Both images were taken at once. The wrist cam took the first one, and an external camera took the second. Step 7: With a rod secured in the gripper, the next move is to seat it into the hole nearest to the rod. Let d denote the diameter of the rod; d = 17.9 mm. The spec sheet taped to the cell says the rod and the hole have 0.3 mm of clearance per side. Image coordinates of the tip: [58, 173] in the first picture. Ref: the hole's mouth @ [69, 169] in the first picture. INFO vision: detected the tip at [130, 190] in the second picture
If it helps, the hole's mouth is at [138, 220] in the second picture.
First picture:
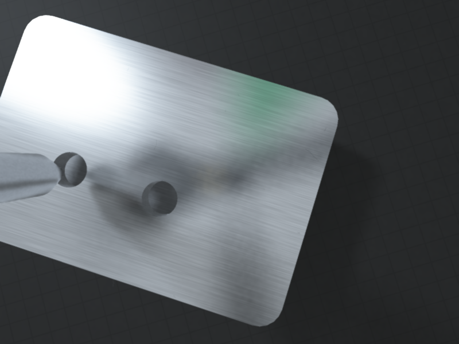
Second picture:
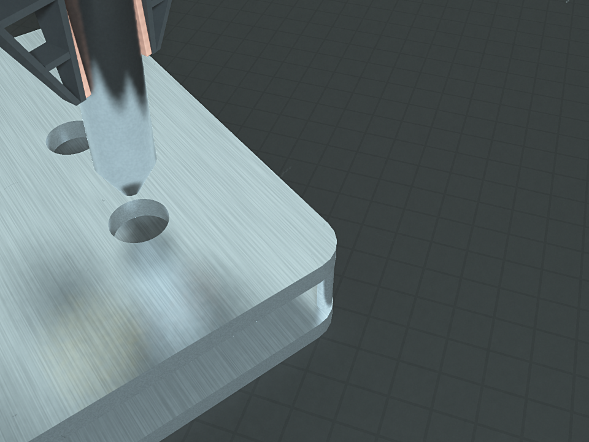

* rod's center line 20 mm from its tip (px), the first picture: [9, 176]
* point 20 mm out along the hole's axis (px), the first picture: [27, 167]
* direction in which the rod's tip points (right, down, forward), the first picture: [-0.02, -0.06, 1.00]
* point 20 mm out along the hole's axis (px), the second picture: [125, 172]
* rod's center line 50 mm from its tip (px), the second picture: [101, 32]
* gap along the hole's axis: 9.5 mm
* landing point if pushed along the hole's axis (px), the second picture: [136, 212]
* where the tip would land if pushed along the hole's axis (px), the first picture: [75, 173]
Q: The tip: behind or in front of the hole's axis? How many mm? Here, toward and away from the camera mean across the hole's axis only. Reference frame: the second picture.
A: behind, 3.7 mm
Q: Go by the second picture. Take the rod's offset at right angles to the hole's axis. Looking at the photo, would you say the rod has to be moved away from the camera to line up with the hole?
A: No
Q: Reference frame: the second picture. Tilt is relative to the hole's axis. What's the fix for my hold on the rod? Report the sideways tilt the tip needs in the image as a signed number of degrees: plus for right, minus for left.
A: 3.6°
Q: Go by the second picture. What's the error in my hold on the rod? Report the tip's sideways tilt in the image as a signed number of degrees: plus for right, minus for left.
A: -3.6°
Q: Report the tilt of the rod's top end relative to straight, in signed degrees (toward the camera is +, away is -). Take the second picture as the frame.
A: -4.9°
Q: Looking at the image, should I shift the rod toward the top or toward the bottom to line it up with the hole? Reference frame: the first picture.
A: Shift it toward the top of the image.
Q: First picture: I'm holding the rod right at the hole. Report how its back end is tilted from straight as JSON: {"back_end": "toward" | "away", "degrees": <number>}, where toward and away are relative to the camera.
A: {"back_end": "toward", "degrees": 2.2}
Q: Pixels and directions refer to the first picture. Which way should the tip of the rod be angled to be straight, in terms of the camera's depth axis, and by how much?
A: Toward the camera, 2.2°
